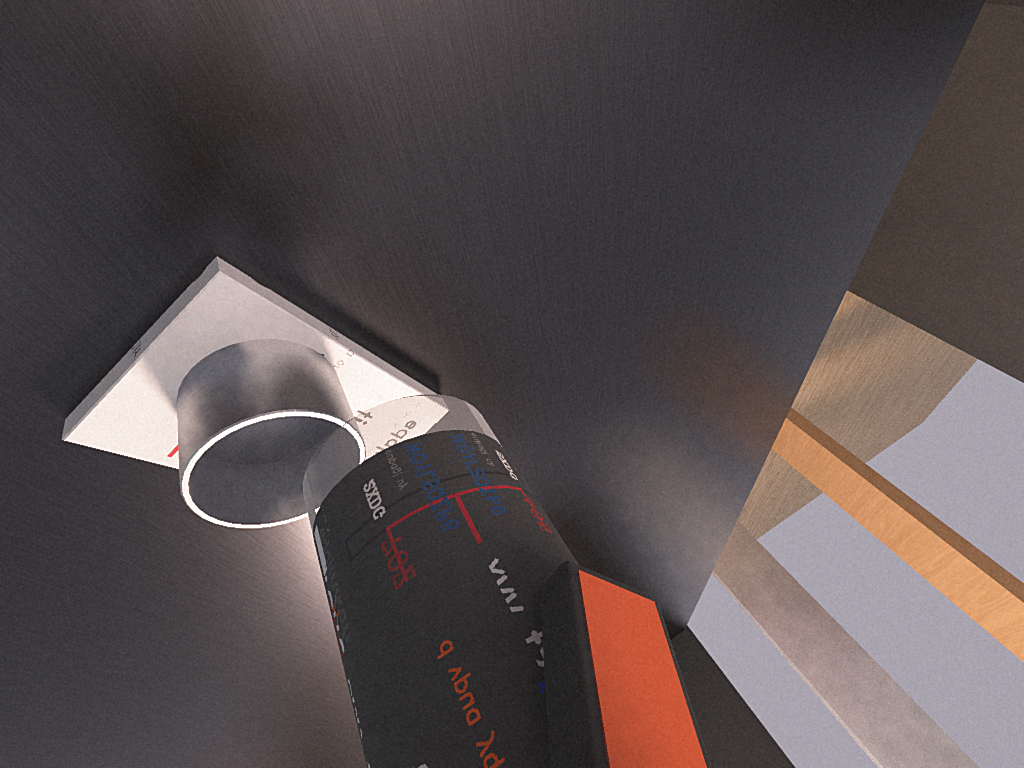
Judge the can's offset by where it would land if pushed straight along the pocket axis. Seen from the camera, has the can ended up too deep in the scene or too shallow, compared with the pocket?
Too shallow

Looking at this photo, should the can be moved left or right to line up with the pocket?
It should be moved left.

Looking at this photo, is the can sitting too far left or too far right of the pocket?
It's sitting too far right.

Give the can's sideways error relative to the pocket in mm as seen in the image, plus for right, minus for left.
+23.3 mm
